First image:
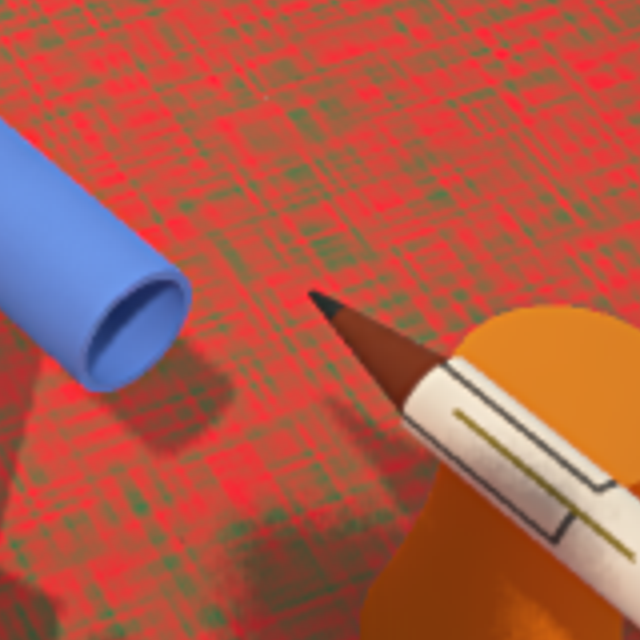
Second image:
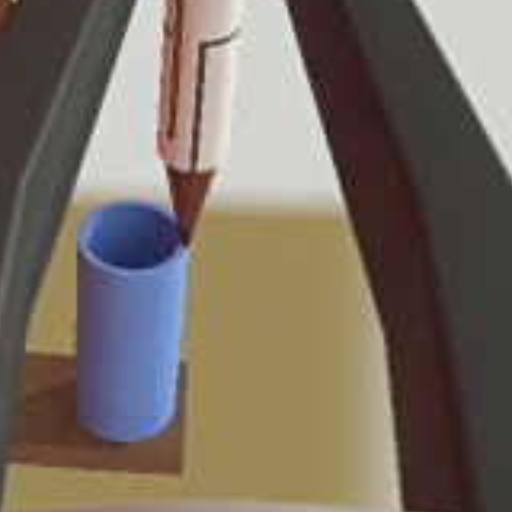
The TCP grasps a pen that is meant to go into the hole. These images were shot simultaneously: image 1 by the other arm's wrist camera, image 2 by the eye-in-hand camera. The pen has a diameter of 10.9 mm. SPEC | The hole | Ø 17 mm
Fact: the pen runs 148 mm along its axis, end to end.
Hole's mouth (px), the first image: (135, 332)
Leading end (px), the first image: (311, 292)
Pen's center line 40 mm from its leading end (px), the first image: (546, 487)
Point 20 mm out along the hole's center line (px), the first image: (237, 423)
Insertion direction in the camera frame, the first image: [-0.60, -0.62, 0.50]
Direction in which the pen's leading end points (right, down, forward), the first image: [-0.60, -0.62, 0.51]
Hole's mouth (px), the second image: (132, 236)
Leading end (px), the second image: (184, 246)
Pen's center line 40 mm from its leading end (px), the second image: (199, 55)
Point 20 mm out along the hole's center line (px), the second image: (136, 155)
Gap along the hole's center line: 14.8 mm
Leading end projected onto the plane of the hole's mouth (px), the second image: (179, 305)
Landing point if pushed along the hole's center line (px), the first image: (232, 228)

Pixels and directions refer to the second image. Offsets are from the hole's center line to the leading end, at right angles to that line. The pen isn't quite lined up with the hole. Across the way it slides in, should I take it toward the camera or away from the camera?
away

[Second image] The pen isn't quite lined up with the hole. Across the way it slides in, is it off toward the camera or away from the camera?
toward

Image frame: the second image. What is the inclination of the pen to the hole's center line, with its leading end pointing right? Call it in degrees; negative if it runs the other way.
0

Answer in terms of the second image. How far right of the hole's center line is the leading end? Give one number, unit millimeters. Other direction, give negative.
8.9

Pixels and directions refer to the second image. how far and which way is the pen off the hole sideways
8.9 mm right

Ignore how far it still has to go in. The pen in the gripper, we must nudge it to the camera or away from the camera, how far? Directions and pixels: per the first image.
To the camera, 1.7 mm.
